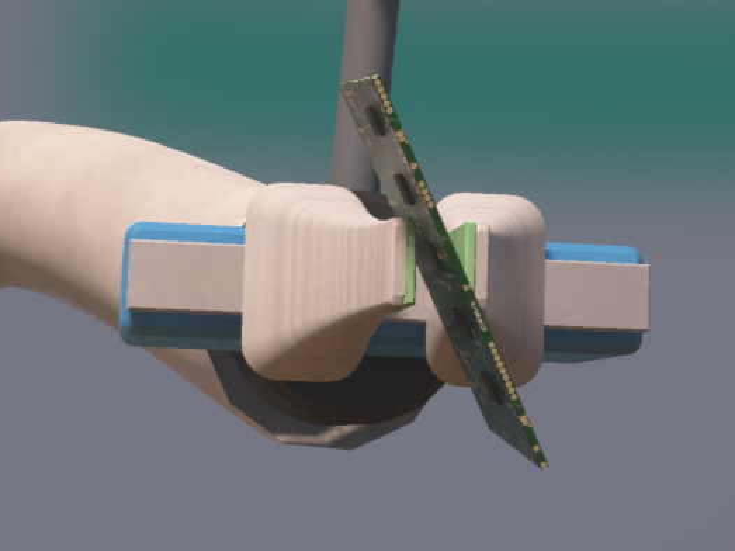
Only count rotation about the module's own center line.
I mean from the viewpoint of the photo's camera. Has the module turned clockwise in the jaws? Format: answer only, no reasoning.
No
